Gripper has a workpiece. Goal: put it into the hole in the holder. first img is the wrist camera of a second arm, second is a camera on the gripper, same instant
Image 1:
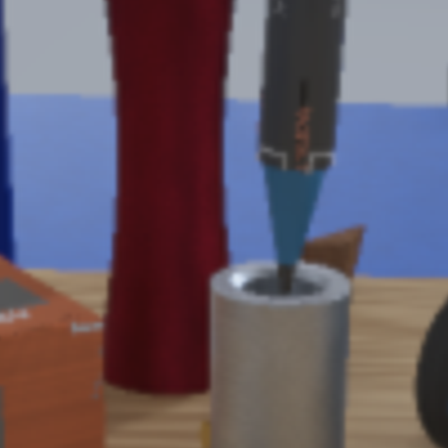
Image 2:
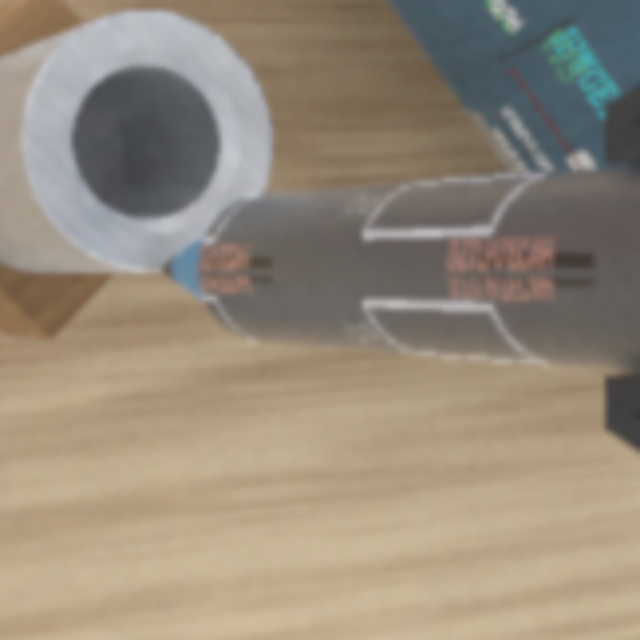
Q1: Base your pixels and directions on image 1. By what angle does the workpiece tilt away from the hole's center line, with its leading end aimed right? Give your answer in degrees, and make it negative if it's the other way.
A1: -3

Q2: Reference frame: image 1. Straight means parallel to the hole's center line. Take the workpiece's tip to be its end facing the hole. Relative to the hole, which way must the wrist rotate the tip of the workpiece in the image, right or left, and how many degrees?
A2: Right, 3 degrees

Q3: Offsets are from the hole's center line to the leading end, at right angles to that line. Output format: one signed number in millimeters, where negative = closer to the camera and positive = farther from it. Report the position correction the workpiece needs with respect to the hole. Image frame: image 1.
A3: 14

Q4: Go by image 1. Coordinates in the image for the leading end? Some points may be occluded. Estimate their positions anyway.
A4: [285, 294]

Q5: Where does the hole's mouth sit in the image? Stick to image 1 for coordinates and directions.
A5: [281, 281]

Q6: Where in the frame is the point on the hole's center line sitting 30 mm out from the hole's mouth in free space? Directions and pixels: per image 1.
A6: [284, 139]

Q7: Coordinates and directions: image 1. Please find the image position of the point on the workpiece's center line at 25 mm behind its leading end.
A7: [294, 171]

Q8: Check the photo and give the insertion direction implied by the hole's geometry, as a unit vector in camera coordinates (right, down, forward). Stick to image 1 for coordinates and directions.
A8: [-0.04, 0.92, 0.38]

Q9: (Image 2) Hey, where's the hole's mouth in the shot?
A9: [152, 141]

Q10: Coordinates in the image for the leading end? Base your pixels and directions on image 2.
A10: [168, 268]

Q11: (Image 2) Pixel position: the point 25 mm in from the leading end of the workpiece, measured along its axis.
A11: [259, 268]

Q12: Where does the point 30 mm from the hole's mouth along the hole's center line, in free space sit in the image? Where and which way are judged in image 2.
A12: [248, 122]

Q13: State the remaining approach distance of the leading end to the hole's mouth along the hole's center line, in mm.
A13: 2 mm

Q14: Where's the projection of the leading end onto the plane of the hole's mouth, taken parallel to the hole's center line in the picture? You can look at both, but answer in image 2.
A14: [162, 268]

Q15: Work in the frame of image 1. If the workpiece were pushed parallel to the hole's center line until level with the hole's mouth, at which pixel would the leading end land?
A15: [284, 304]

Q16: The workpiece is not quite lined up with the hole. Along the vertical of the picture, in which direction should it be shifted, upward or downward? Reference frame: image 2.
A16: Upward
